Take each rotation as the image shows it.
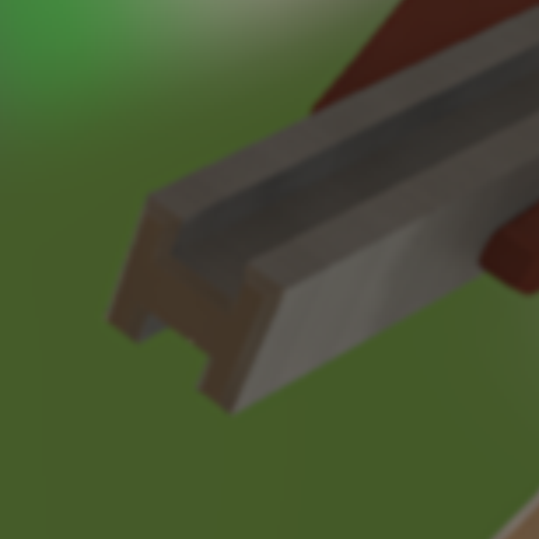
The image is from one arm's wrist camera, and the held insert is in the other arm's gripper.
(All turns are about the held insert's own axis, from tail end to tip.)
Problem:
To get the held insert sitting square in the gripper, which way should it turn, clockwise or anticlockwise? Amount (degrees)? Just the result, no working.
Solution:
clockwise, 3.1 deg
